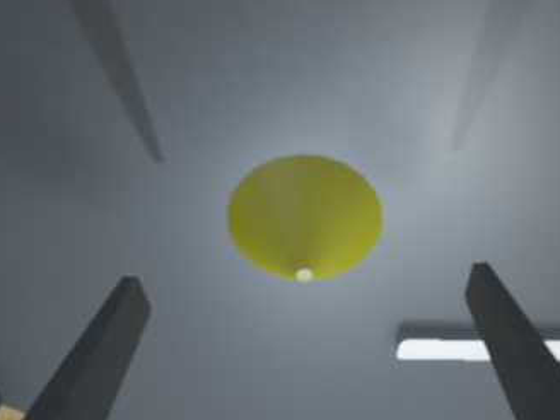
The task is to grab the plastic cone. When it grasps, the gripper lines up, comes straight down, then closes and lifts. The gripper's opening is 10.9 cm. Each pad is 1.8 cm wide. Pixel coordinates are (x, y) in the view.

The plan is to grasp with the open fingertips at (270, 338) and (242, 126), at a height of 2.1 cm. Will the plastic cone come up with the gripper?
No.
